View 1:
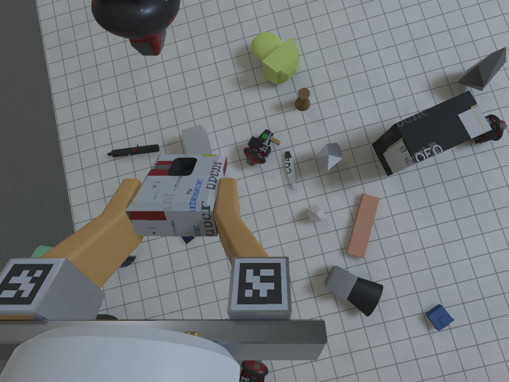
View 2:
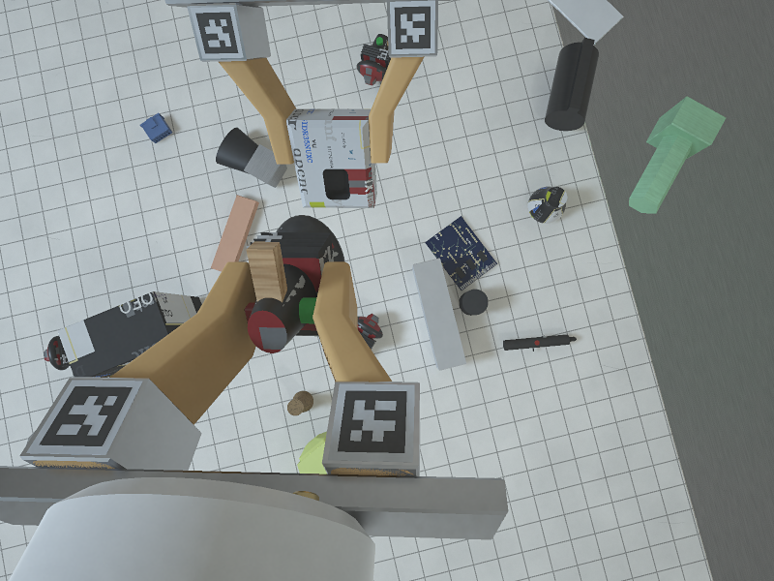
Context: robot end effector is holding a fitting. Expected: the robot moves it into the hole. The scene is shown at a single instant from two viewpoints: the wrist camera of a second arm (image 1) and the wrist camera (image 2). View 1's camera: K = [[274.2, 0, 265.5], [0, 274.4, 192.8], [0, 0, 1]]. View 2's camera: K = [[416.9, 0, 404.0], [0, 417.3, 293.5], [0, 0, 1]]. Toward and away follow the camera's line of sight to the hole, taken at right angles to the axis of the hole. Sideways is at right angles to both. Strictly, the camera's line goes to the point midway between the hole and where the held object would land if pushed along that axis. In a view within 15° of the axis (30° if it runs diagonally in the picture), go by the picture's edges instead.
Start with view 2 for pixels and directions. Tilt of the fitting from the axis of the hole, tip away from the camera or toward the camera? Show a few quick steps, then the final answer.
If it were straight, the fitting would be seen about 37° from end-on
It's seen about 27° from end-on
Its tail end leans 37 - 27 = 10° toward the camera, so its tip points away from the camera
Answer: Away
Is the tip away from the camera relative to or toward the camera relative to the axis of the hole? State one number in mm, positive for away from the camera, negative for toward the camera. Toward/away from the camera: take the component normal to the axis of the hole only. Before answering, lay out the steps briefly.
View 2: tip at (318, 250), hole at (336, 184)
View 1: tip at (153, 50), hole at (182, 166)
Let g be the gap along the axis, d the offset away from view 2's camera, and s the offset to the right in view 2
s ≈ 2.3 mm
In view 2 it looks 22.8 mm out along the axis: 0.47 g + 0.88 d - 0.01 s = 22.8
In view 1 it looks 39.7 mm out along the axis: 0.85 g + 0.36 d + 0.38 s = 39.7
Solving: g = 44.8 mm, d = 2.0 mm
Answer: 2.0
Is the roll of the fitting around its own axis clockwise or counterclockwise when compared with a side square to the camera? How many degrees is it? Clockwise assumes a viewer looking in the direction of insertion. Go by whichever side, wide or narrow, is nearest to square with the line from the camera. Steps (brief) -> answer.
Across its tip, its midline runs from (310, 250) to (327, 250)
Square to the camera, that would run from (311, 245) to (326, 254)
So it's rolled about 35° counterclockwise
Answer: Counterclockwise, 35°
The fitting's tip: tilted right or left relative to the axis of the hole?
Right
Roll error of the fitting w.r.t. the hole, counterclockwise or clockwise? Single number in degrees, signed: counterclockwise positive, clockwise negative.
1
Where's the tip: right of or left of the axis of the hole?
Right
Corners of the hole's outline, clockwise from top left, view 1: (174, 157), (198, 157), (190, 175), (165, 175)
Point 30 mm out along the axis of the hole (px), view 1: (165, 97)
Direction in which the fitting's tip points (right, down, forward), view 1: [0.00, 0.63, 0.78]
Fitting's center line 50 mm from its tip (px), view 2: (268, 331)
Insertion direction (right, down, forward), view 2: [0.05, -0.65, 0.76]
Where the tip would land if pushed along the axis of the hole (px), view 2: (340, 190)
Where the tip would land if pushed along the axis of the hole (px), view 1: (181, 162)
